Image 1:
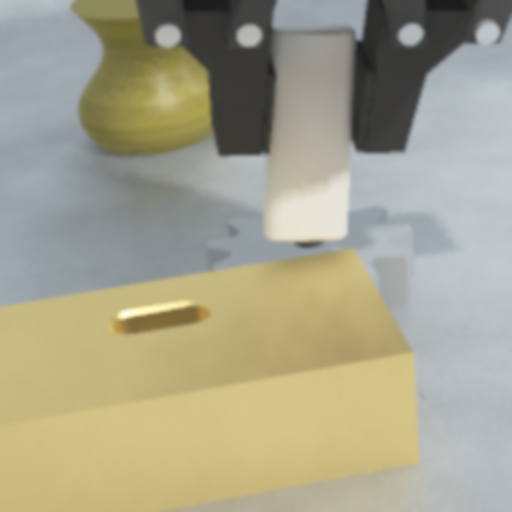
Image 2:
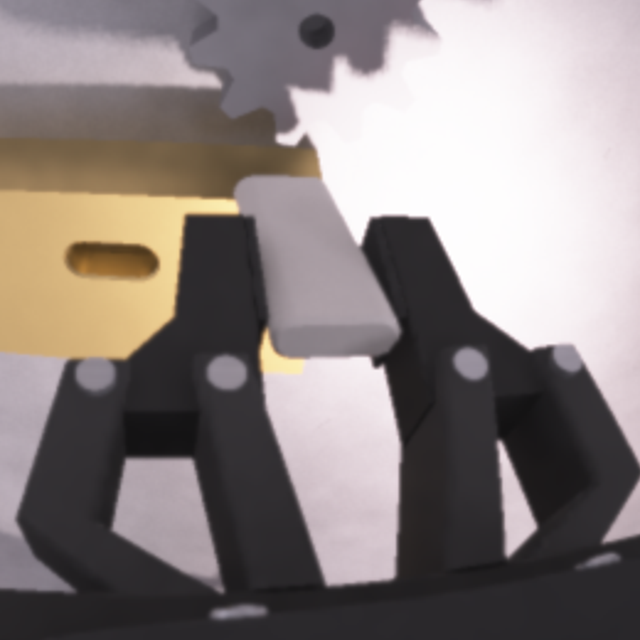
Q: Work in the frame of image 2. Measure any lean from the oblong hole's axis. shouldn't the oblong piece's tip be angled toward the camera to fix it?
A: yes

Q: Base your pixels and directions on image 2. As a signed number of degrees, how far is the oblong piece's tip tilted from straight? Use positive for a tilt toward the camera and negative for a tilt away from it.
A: -5°

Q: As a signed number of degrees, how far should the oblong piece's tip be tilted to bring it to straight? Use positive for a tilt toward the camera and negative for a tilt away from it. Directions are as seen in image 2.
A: +5°

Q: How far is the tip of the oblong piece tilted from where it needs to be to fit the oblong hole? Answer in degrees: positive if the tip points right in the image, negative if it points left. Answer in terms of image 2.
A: -7°

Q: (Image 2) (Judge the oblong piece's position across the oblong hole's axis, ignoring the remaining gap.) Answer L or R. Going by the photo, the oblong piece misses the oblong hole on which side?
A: R

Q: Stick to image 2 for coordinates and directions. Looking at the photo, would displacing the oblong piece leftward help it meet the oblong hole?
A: Yes

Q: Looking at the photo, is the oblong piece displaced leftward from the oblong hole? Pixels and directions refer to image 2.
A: No

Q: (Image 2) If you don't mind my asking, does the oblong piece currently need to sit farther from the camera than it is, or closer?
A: farther
